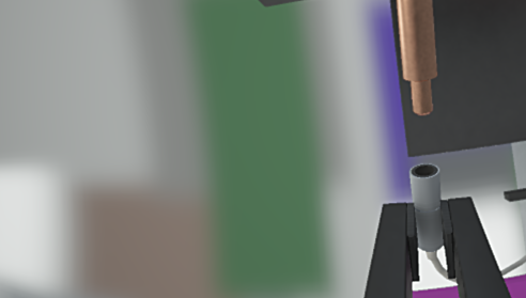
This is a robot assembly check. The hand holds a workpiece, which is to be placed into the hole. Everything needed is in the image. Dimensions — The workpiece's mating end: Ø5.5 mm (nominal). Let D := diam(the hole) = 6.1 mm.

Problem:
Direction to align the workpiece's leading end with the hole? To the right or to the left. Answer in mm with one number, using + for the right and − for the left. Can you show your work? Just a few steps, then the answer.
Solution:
Tip at x=423, y=112, hole at x=424, y=170
Gap along the axis ≈ 18.7 mm
Pushed straight in, it lands at x=427, y=169
Its miss has a component of 3.3 px to the right
Scale that way ≈ 3.29 px/mm
Offset = 3.3 / 3.29 = 1.0 mm
Answer: -1.0

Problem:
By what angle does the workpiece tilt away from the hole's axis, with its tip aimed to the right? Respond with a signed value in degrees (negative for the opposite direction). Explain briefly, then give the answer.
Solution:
Tip at x=423, y=112
30 mm back along its center line: x=415, y=8
If it were straight, that would be at x=415, y=8
The difference has a component of 0.4 px to the left
At about 3.74 px/mm, that's 0.4 / 3.74 = 0.1 mm
Its back end leans asin(0.1 / 30) = 0° that way
Answer: 0

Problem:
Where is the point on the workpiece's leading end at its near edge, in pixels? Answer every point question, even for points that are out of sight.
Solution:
x=423, y=115

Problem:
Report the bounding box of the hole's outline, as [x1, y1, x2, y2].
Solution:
[414, 165, 434, 175]
